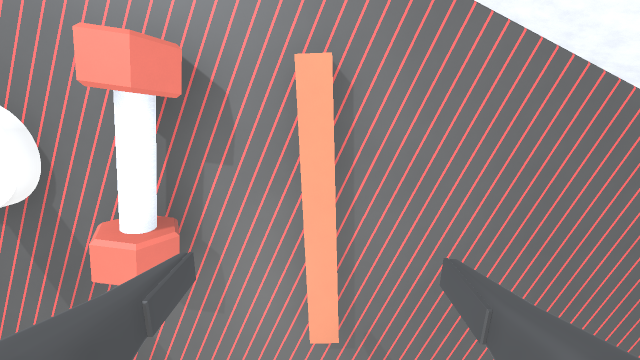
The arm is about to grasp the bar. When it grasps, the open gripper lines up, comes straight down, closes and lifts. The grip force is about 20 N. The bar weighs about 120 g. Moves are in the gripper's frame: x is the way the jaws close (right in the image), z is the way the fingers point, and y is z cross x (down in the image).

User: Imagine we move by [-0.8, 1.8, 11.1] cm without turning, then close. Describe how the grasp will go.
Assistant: It's held firmly, and lifts cleanly.
